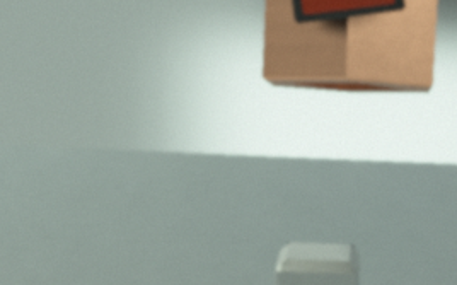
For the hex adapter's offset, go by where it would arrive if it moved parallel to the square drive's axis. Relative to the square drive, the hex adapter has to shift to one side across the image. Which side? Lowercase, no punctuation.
left

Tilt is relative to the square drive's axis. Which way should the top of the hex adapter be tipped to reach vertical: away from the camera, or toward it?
toward

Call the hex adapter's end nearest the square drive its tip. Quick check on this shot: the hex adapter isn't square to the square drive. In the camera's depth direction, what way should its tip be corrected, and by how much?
Away from the camera, 10.9°

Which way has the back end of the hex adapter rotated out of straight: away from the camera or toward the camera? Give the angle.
Away from the camera, 10.9°

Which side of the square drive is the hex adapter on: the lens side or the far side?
the far side
